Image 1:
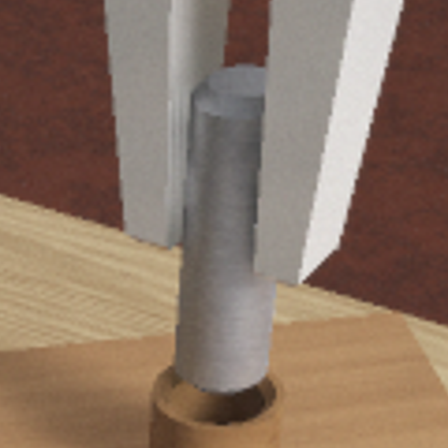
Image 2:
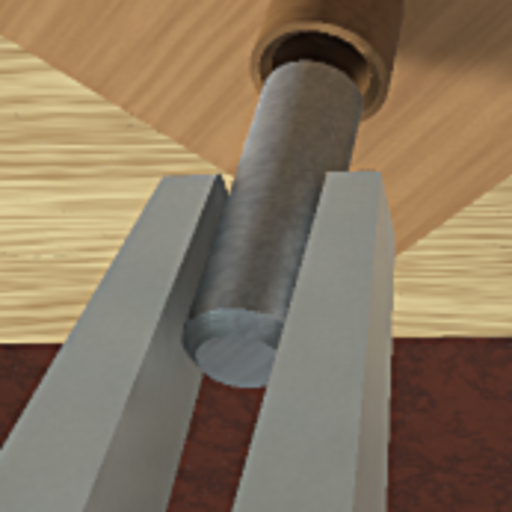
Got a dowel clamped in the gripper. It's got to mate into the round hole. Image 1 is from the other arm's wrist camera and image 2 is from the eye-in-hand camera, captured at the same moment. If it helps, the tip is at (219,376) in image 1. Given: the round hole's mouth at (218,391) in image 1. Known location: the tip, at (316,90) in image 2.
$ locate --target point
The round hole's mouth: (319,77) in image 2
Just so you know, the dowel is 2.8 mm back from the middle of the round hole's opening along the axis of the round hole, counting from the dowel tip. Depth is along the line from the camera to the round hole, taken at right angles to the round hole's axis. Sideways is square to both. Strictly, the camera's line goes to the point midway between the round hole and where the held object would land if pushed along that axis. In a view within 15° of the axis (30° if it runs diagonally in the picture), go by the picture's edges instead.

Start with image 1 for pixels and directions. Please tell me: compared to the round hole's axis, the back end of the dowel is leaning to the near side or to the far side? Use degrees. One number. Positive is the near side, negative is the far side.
0
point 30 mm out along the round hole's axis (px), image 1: (233,212)
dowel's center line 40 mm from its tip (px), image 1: (241,125)
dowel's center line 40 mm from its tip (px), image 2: (253,317)
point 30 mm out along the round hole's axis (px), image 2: (276,234)
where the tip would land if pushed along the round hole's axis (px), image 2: (319,77)
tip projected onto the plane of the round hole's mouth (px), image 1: (218,391)
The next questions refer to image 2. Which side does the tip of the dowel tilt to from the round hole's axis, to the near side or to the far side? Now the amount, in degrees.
0 degrees
